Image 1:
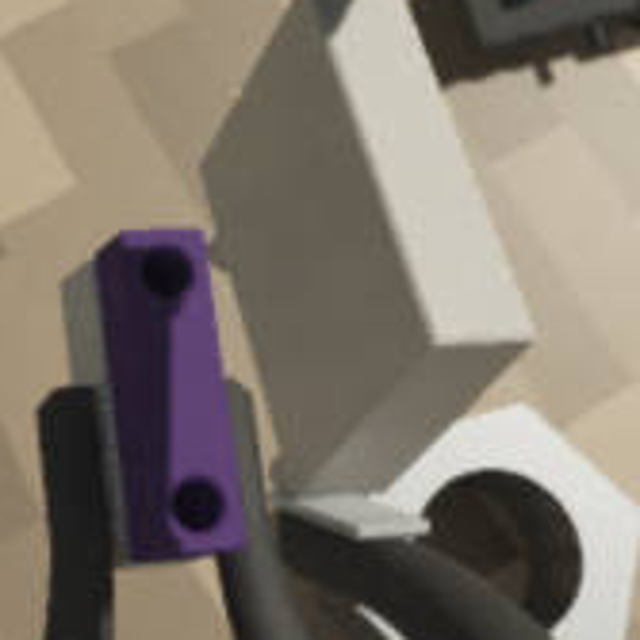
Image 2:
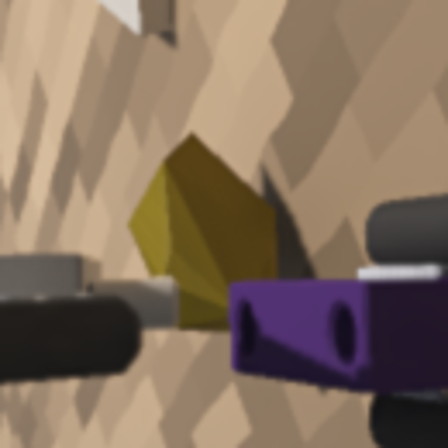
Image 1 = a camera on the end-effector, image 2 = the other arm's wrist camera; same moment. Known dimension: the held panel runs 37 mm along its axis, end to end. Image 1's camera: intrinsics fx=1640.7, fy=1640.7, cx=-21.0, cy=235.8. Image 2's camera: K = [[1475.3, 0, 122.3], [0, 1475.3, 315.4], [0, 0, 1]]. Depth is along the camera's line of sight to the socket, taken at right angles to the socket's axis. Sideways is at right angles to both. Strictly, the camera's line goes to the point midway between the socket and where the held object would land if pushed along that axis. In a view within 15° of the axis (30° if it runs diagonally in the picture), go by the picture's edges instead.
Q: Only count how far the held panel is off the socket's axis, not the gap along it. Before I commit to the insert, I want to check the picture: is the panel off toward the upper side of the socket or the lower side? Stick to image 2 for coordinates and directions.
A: It's off toward the upper side in the picture.
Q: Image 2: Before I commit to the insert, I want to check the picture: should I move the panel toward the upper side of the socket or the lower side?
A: Move it toward the lower side in the picture.
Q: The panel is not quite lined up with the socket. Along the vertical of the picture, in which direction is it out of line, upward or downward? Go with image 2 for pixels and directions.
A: Upward
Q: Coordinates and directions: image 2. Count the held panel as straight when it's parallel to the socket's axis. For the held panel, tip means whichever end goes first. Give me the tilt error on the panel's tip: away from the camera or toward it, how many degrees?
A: Toward the camera, 17.2°
